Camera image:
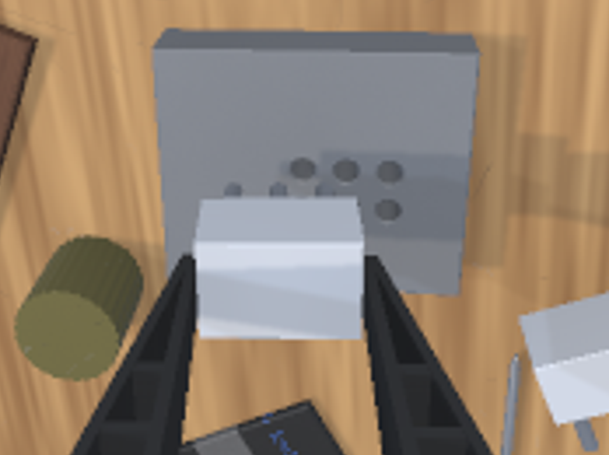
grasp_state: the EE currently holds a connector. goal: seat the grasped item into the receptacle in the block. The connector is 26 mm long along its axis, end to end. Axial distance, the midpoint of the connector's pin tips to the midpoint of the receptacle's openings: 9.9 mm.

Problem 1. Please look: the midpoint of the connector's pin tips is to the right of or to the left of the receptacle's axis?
Left

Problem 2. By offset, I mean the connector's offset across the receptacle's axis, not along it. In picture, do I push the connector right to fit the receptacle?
Yes

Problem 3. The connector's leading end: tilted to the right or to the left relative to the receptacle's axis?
Left

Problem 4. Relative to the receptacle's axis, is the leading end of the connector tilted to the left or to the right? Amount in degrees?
5° left

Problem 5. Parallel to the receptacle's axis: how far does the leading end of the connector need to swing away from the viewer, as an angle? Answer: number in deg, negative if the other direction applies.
-1
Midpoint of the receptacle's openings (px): (345, 191)
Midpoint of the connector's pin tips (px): (278, 210)
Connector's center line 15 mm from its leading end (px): (279, 255)
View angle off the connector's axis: 29°
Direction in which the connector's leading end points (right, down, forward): [0.05, -0.36, 0.93]
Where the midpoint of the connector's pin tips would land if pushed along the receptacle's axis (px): (283, 184)
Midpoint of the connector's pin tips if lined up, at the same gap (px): (344, 218)
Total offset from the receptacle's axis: 11.8 mm
